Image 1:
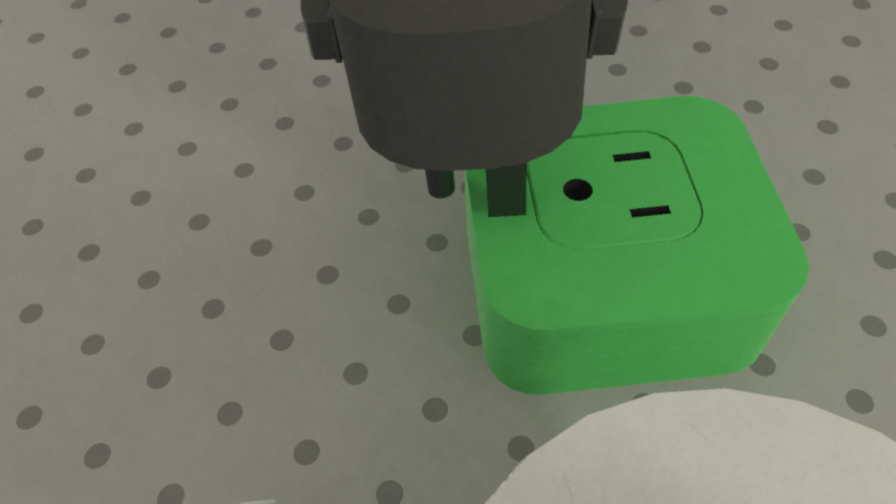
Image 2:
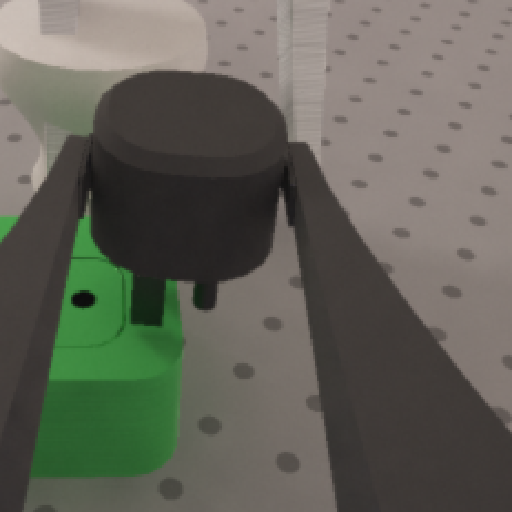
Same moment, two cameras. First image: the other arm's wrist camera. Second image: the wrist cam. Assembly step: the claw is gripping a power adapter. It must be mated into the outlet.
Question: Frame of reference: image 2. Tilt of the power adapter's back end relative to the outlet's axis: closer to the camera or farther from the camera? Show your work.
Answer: Tip at (173, 301)
30 mm back along its center line: (185, 175)
If it were straight, that would be at (180, 169)
The difference has a component of 5.9 px closer to the camera
At about 3.1 px/mm, that's 5.9 / 3.1 = 1.9 mm
Its back end leans asin(1.9 / 30) = 4° that way, so its tip points farther from the camera
Answer: Closer

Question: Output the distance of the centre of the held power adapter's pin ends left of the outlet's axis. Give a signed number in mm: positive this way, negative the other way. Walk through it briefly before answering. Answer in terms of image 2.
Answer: Tip at (173, 301), outlet at (53, 299)
Gap along the axis ≈ 1.0 mm
Pushed straight in, it lands at (173, 305)
Its miss has a component of 120.1 px right
Scale that way ≈ 5.11 px/mm
Offset = 120.1 / 5.11 = 23.5 mm
Answer: -23.5

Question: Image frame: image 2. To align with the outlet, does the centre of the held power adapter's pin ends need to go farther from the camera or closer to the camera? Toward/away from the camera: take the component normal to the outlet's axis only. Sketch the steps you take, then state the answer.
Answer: Image 2: tip at (173, 301), outlet at (53, 299)
Image 1: tip at (475, 188), outlet at (611, 186)
Let g be the gap along the axis, d the offset away from image 2's camera, and s the offset to the right in image 2
s ≈ 23.5 mm
In image 2 it looks -1.3 mm out along the axis: 0.76 g + 0.65 d - 0.05 s = -1.3
In image 1 it looks -4.6 mm out along the axis: 0.67 g - 0.7 d - 0.26 s = -4.6
Solving: g = 0.9 mm, d = -1.3 mm
Answer: Farther

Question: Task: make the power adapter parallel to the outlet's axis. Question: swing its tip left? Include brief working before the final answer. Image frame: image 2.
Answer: Tip at (173, 301)
30 mm back along its center line: (185, 175)
If it were straight, that would be at (180, 169)
The difference has a component of 4.5 px right
At about 5.48 px/mm, that's 4.5 / 5.48 = 0.8 mm
Its back end leans asin(0.8 / 30) = 2° that way, so its tip points left
Answer: No

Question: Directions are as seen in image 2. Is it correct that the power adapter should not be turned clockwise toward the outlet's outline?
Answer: Yes

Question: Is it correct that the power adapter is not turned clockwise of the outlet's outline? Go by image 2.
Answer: No
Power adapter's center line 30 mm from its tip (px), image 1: (464, 39)
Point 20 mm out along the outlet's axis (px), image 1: (629, 98)
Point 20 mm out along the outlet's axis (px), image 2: (52, 213)
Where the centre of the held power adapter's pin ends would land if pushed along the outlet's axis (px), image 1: (475, 192)
